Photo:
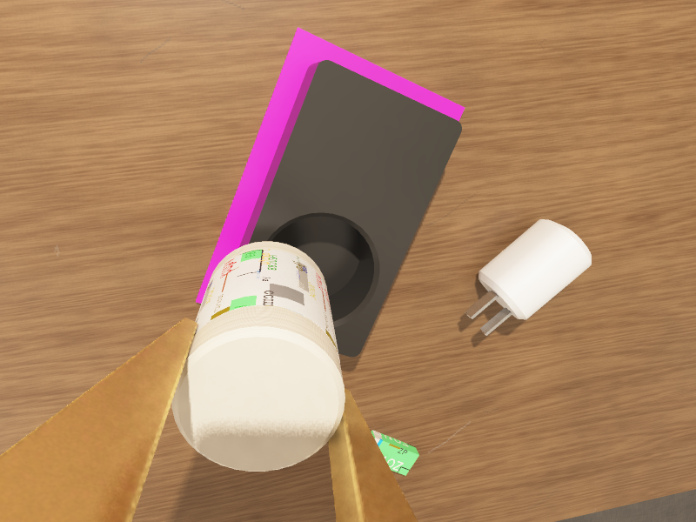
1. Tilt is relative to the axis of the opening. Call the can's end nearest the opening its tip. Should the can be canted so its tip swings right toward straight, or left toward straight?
Left
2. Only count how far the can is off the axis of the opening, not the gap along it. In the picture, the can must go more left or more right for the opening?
More right
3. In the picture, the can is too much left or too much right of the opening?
Too much left
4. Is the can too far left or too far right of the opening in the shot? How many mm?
Left, 23 mm
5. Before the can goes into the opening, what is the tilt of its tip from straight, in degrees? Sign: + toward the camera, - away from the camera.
+2°
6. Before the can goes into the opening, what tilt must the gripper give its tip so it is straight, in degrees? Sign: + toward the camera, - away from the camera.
-2°
